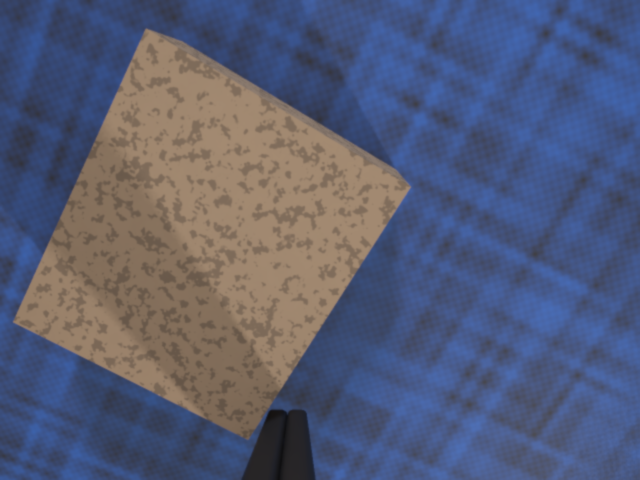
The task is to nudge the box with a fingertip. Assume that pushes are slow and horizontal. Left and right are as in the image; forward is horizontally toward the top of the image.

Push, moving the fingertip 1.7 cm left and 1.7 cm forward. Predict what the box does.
It slides, and turns clockwise by about 20° (seen from above).

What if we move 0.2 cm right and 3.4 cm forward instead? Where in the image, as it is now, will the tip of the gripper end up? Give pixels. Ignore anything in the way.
(293, 304)

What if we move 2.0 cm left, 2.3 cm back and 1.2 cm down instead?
(220, 476)

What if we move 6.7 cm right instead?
(566, 436)
